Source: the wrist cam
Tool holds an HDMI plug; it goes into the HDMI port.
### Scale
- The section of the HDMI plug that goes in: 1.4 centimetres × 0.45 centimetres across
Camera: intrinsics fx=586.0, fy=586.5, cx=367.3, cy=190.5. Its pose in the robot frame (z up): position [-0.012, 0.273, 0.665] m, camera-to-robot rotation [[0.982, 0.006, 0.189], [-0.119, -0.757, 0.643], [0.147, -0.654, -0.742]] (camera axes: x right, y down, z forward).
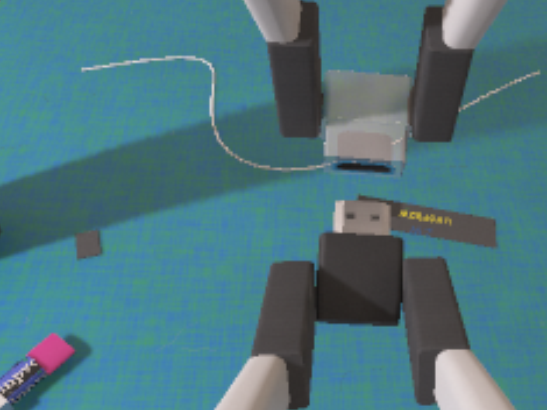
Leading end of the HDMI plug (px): (362, 203)
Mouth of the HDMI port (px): (363, 167)
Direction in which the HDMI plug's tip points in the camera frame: [0.04, -0.94, 0.35]
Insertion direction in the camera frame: [0.04, -0.94, 0.35]
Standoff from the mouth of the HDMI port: 10 mm
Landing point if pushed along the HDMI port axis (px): (364, 167)

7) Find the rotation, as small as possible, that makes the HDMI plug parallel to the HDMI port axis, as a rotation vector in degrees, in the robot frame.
[0, 0, 0]

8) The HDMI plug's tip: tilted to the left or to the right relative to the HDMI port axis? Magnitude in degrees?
0 degrees

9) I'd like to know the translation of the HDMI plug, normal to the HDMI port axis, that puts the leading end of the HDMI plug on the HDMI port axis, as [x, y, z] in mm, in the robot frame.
[-0.1, 0.0, 0.0]

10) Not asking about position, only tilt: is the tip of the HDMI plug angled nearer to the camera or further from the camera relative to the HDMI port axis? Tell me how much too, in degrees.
0 degrees
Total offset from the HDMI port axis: 0 mm
